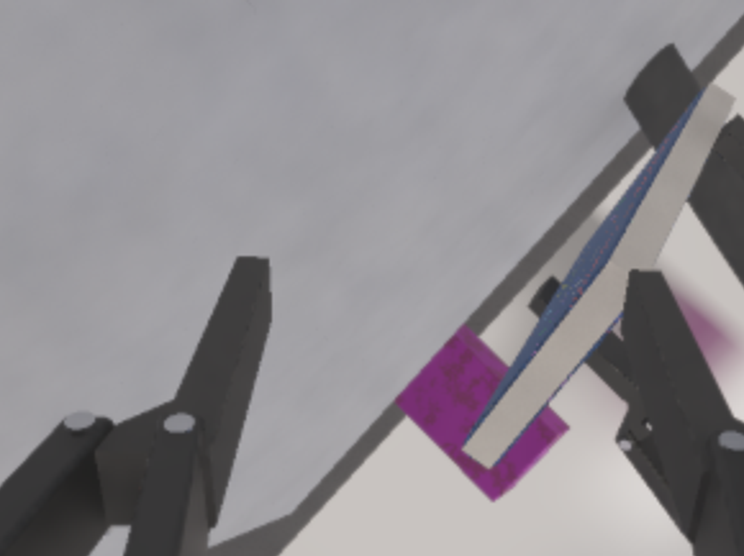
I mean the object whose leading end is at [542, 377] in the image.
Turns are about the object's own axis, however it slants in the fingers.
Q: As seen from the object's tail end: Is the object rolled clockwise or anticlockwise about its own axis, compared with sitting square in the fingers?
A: Clockwise
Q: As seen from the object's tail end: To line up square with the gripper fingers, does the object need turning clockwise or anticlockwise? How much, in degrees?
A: 10 degrees anticlockwise
